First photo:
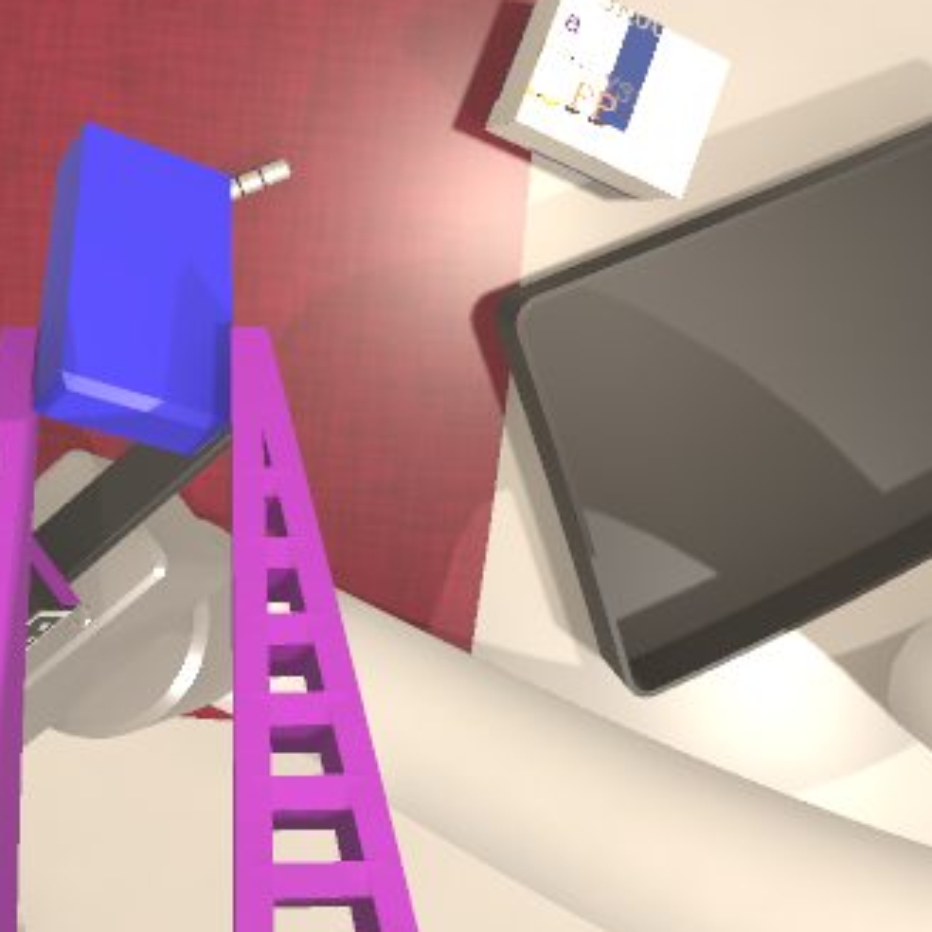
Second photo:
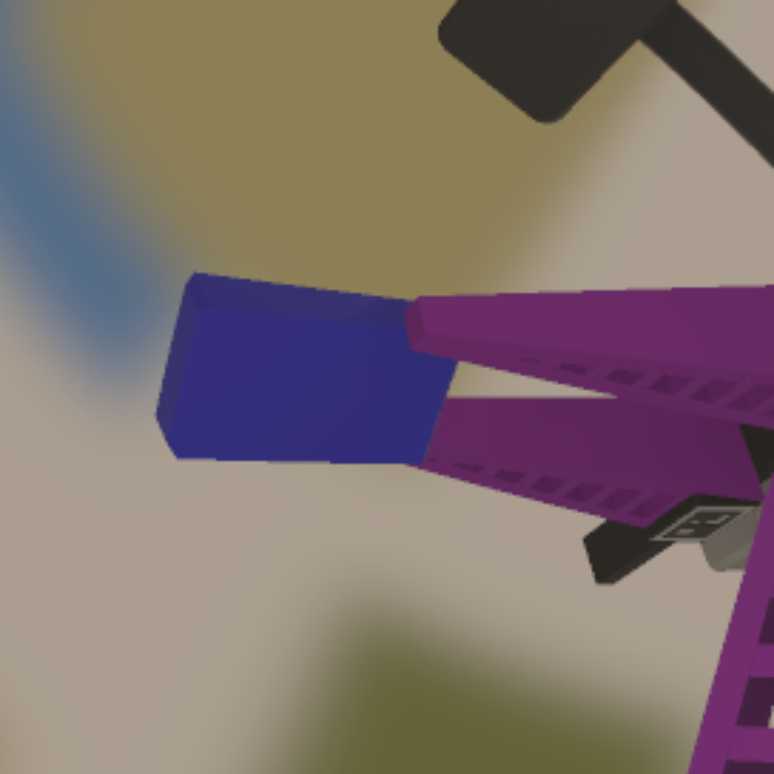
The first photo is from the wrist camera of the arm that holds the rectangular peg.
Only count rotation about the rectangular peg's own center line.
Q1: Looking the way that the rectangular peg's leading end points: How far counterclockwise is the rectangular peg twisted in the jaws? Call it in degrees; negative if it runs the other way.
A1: -29.4
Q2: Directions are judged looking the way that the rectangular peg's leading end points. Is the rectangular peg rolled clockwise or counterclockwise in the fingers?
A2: Clockwise
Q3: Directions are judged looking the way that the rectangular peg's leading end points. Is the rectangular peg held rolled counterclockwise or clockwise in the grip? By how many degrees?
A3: Clockwise, 29.4°
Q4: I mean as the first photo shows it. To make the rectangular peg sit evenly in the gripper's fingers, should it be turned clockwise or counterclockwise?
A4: Counterclockwise
